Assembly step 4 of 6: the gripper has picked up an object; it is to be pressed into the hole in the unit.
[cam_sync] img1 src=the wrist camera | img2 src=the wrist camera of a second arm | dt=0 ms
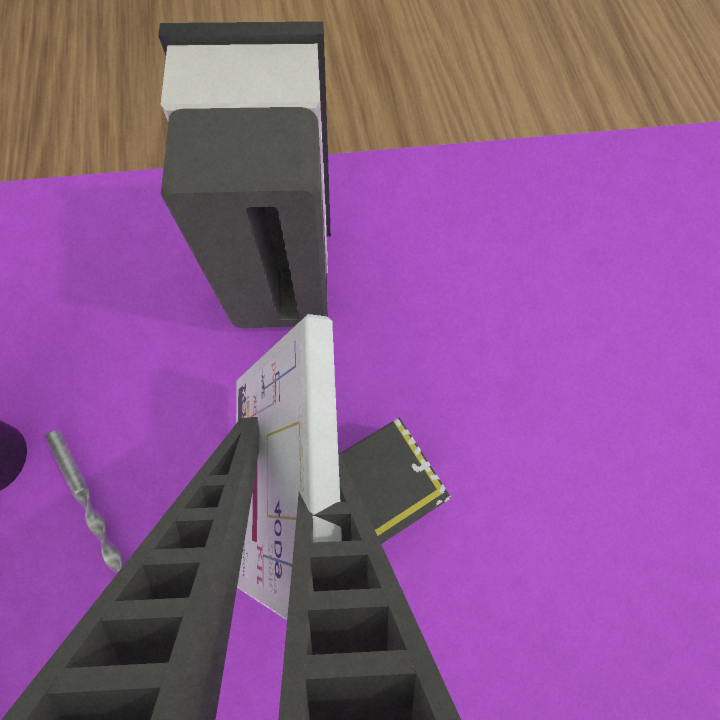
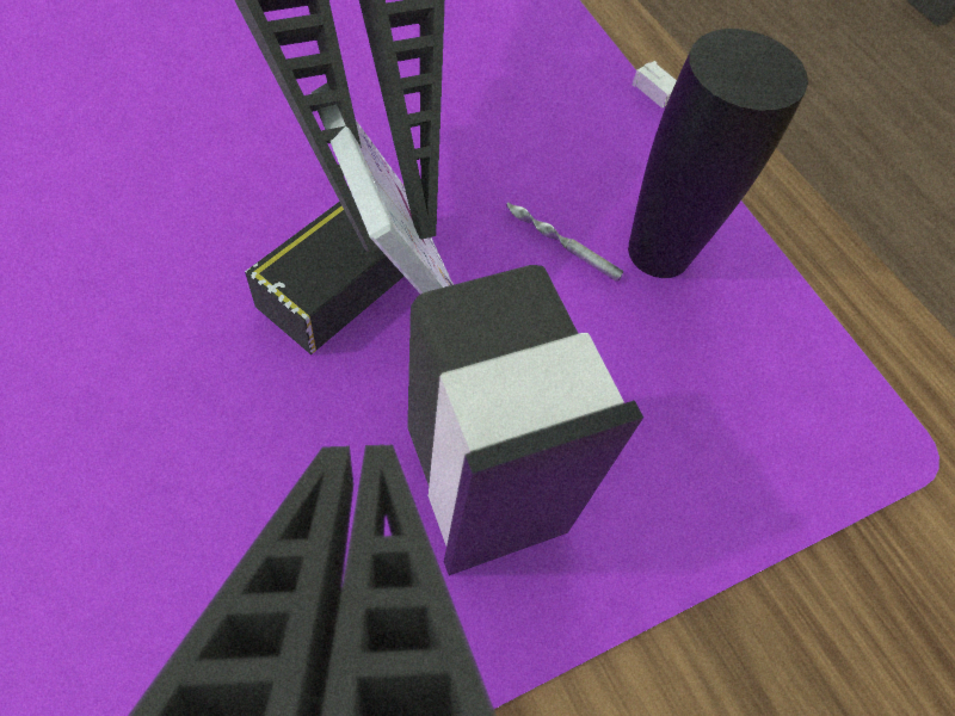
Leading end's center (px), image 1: [275, 352]
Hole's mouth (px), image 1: [278, 275]
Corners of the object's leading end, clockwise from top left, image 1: [240, 377], [307, 313], [327, 316], [253, 377]
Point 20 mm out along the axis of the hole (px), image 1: [277, 333]
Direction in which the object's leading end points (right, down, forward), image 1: [-0.05, -0.96, 0.27]
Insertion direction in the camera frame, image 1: [-0.05, -0.94, 0.33]
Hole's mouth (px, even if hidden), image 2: [453, 357]
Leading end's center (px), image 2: [427, 287]
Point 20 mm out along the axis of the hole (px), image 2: [432, 306]
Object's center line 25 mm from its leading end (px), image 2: [403, 232]
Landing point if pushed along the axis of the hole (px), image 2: [455, 355]
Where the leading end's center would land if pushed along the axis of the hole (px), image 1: [275, 273]

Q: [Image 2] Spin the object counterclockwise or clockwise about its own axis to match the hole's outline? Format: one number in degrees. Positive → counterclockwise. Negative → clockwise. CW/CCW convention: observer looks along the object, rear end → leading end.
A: +25

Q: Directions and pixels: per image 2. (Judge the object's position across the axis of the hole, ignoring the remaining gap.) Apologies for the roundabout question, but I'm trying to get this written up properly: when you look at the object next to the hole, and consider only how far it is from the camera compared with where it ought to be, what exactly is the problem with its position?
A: It's too close to the camera

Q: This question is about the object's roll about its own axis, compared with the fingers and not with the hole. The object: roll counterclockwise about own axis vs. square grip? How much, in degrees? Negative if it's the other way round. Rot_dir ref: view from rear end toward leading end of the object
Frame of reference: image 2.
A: -25

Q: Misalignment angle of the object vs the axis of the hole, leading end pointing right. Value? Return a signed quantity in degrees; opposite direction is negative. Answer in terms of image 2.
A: +1

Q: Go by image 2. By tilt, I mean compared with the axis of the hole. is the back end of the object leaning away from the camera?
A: yes

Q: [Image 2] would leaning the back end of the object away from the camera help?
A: no
